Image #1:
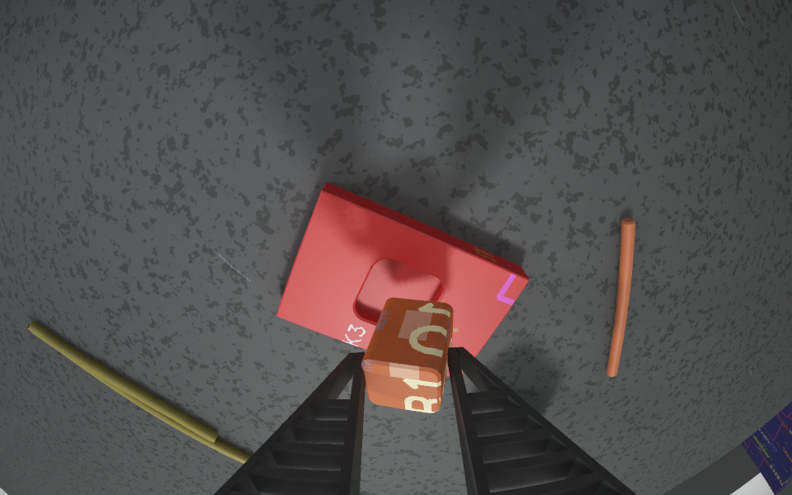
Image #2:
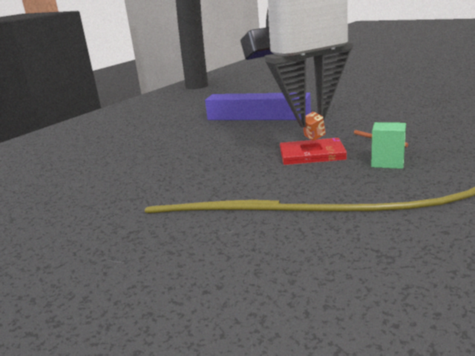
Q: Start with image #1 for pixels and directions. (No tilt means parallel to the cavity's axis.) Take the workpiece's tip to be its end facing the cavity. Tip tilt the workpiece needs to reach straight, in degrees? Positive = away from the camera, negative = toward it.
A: +8°
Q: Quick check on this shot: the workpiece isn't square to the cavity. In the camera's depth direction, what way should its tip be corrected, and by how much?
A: Away from the camera, 8°
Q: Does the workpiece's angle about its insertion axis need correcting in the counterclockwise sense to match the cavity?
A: No.
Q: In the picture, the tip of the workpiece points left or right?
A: right
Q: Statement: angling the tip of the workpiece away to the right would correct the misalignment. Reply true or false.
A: false
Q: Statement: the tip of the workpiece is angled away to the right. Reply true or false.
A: true
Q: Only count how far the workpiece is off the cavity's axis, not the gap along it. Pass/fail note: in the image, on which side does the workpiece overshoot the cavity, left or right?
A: Right
